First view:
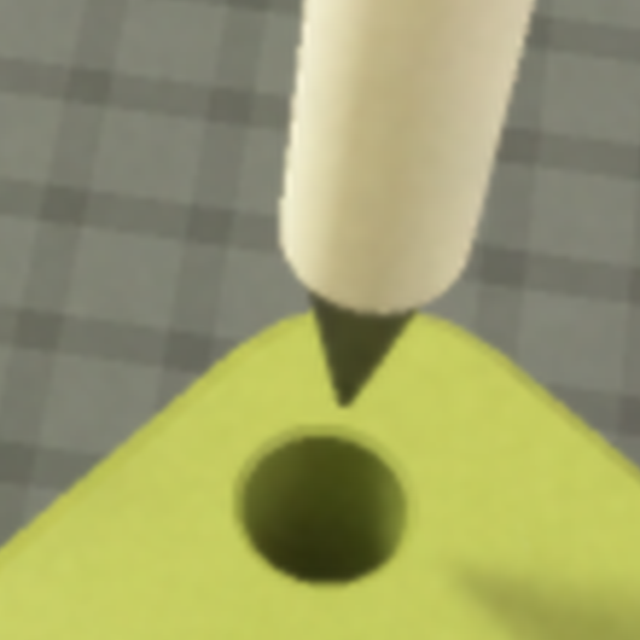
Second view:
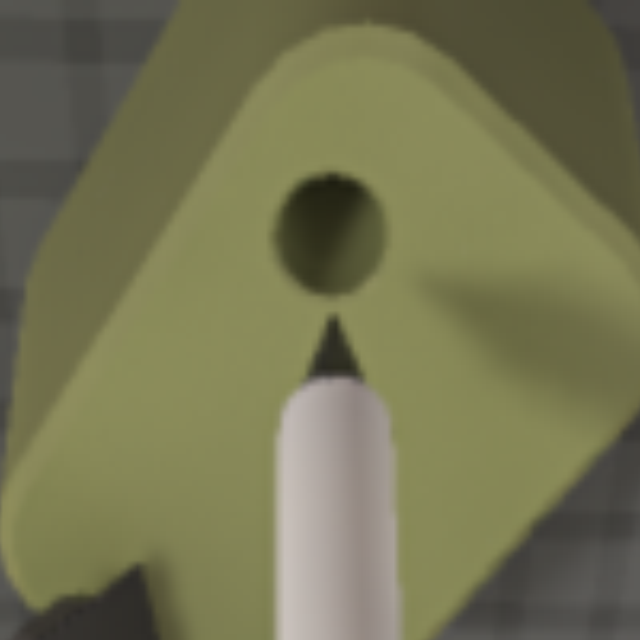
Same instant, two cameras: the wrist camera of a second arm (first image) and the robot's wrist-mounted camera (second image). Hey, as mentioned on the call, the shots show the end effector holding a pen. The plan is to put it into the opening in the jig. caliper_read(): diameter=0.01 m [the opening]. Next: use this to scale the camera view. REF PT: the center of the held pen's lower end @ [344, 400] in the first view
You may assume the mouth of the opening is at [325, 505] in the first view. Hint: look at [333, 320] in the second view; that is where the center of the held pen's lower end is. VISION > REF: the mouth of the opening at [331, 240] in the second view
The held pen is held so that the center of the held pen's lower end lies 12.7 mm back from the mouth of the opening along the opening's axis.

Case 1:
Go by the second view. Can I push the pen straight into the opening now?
Yes. It's lined up and straight, so guide it straight in.
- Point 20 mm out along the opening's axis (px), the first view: [357, 332]
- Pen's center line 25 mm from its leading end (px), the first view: [394, 127]
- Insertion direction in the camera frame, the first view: [-0.02, 0.43, 0.90]
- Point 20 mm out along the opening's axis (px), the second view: [334, 368]
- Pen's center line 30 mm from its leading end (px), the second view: [337, 534]
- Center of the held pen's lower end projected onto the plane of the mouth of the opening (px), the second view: [331, 240]
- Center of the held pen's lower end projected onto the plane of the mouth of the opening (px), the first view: [325, 505]
